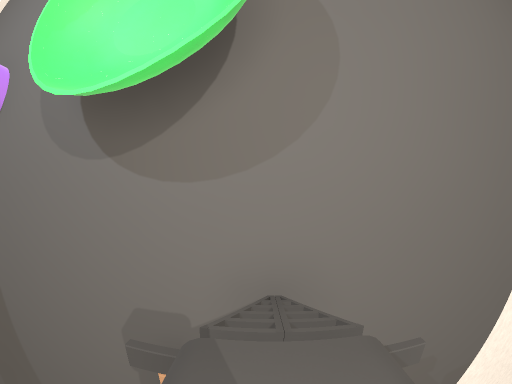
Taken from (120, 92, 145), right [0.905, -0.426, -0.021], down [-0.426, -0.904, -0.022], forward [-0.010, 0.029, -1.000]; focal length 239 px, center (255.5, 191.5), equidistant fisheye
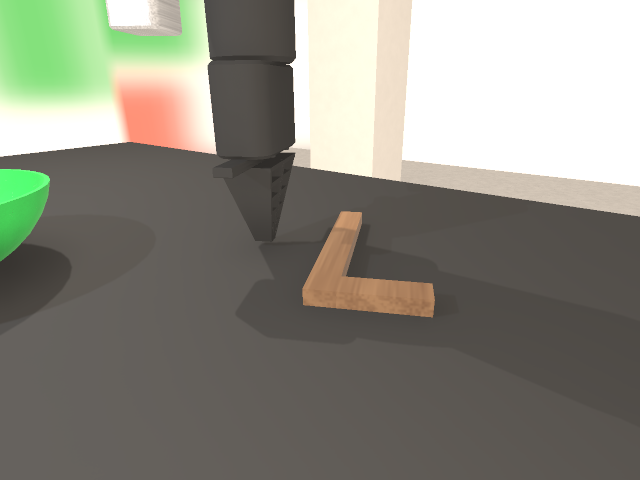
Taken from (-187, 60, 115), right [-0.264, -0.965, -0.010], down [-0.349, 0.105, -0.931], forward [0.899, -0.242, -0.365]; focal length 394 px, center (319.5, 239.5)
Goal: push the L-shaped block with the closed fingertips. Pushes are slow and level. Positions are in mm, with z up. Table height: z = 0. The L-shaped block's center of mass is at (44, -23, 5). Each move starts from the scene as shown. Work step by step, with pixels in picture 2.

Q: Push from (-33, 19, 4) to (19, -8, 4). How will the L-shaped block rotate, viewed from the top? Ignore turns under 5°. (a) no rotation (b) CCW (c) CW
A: Center of mass: (348, 258)
Path: (320, 334) to (340, 279)
Looking along the push, its line passes 1 mm left of the center of mass.
That leaves almost no lever to turn it.
Answer: a

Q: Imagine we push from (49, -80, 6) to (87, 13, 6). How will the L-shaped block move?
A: Center of mass: (348, 258)
Path: (422, 246) to (285, 241)
Looking along the push, its line passes 26 mm right of the center of mass.
Pushing on the right turns it counterclockwise.
Answer: It slides, and turns counterclockwise by about 40° (seen from above).
